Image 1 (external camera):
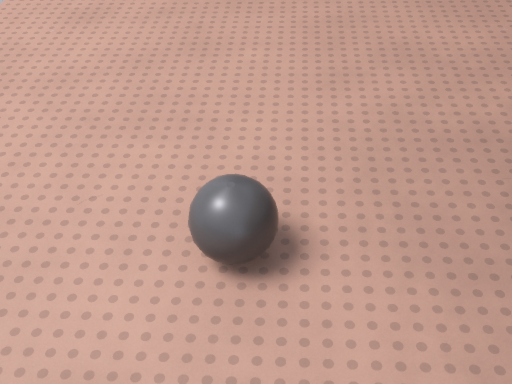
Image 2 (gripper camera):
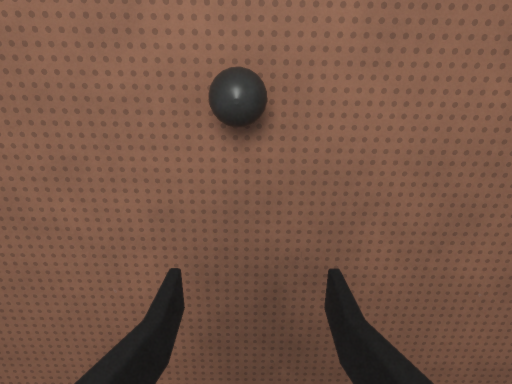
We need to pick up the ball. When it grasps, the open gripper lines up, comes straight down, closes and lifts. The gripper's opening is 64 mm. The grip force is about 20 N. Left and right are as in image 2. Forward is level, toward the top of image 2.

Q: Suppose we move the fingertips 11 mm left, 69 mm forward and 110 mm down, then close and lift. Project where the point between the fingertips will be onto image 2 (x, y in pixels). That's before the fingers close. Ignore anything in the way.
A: (238, 102)

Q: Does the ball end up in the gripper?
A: Yes
